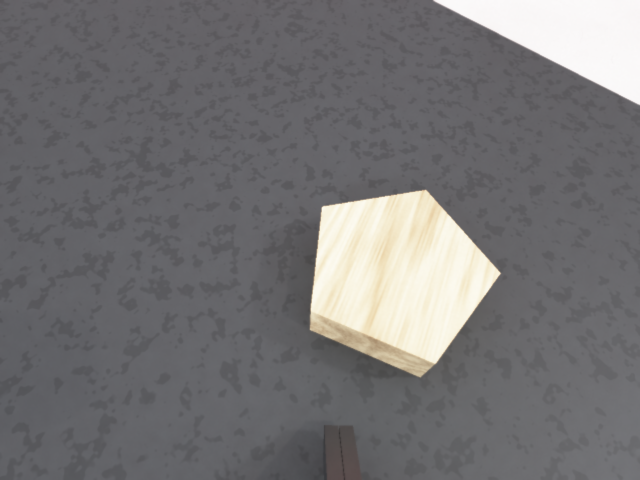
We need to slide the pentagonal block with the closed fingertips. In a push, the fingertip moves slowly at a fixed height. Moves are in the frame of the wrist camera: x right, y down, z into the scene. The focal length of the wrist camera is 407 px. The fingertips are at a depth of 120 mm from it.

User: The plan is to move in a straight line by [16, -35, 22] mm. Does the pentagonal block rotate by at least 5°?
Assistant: No
